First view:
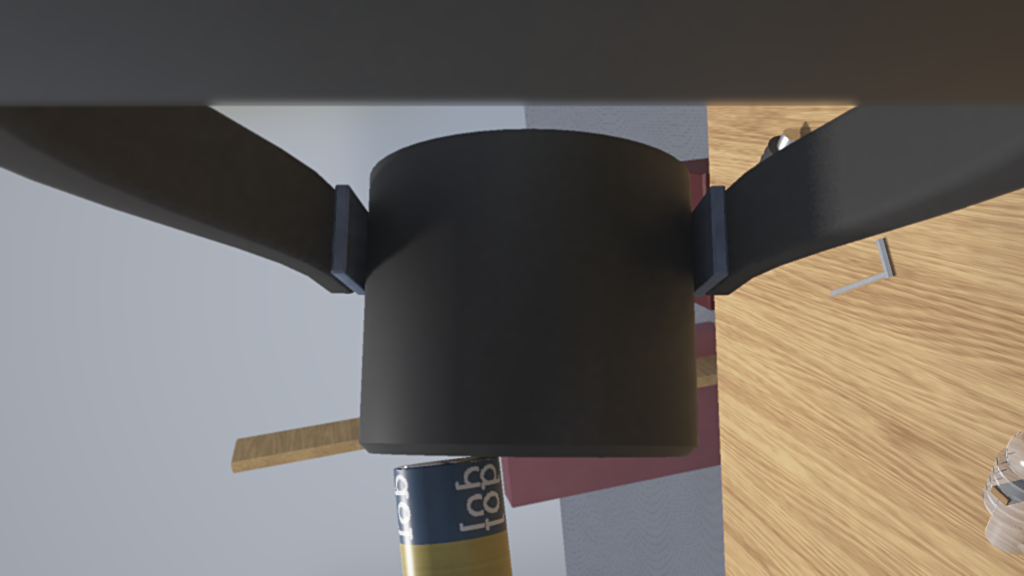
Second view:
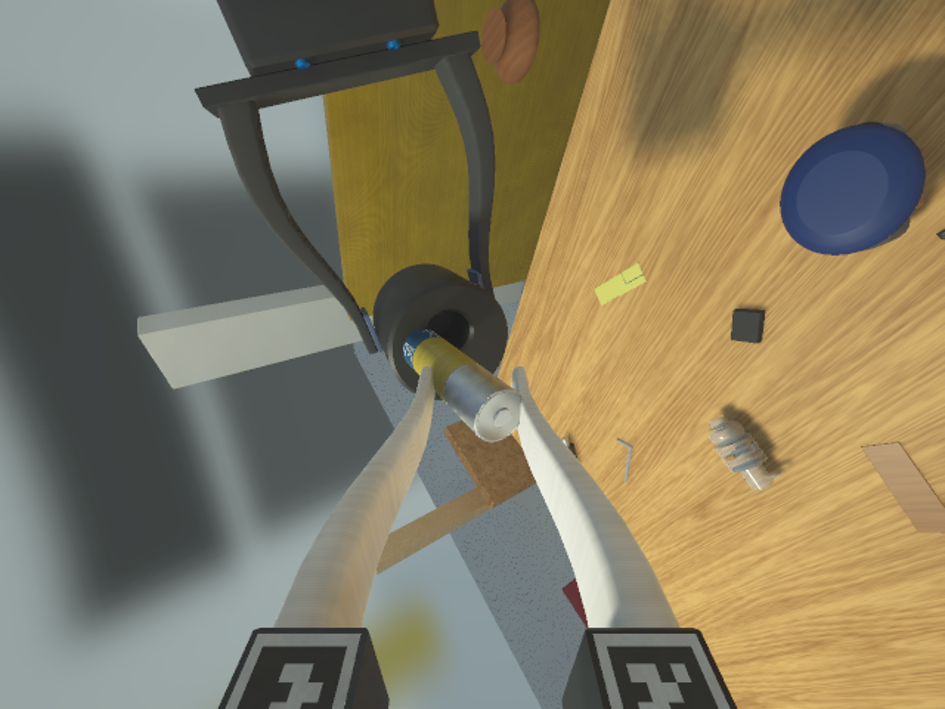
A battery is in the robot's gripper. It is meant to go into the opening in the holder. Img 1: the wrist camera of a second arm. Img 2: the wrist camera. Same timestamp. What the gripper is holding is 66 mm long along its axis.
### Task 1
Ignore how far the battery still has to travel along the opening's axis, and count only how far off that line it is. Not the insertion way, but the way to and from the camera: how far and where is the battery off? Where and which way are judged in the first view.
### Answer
1 mm too far from the camera
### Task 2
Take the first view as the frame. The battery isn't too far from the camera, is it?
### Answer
Yes, it is.
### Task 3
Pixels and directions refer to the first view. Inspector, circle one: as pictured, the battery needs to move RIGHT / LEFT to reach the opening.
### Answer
Right
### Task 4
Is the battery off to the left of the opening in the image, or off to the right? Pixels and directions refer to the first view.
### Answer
It's off to the left.
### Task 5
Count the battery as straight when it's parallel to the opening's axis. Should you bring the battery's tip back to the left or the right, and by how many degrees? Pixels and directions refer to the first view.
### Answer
The right, 7°
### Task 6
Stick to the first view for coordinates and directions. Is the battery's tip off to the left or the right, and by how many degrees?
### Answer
The left, 7°
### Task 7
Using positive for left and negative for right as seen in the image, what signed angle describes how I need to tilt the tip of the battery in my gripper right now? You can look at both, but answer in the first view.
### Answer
-7°
